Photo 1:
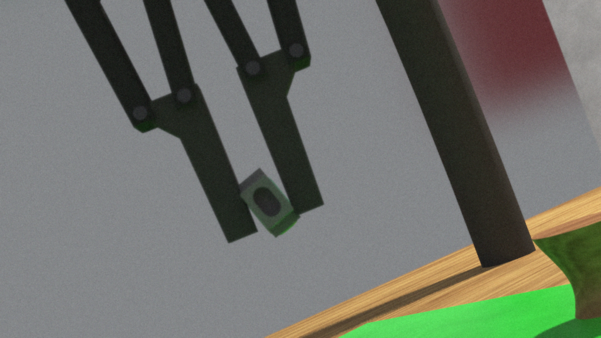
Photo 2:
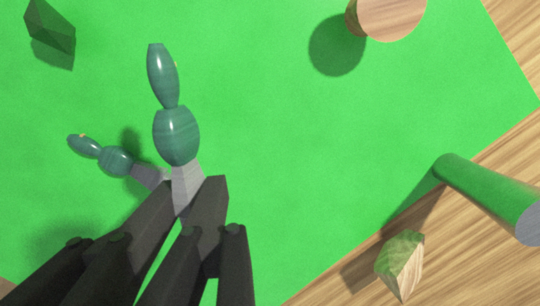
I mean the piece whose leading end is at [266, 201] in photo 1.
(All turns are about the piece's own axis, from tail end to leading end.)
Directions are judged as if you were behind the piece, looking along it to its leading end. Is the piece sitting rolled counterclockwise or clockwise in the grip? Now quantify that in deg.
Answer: clockwise, 18 degrees
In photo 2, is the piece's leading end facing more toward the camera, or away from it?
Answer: away
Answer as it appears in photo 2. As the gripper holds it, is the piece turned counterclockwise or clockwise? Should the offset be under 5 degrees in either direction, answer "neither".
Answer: clockwise
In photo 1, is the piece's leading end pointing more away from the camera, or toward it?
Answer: toward
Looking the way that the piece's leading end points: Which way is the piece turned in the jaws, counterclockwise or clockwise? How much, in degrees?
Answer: clockwise, 18 degrees
